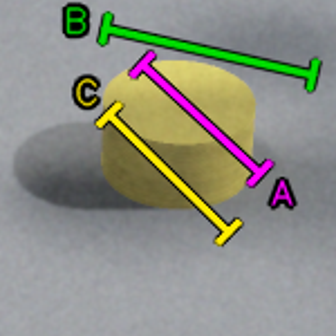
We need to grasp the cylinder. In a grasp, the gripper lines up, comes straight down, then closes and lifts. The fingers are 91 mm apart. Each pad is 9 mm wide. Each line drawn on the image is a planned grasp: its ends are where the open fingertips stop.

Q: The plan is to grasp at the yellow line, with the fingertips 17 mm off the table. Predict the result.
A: A finger hits the cylinder on the way in.
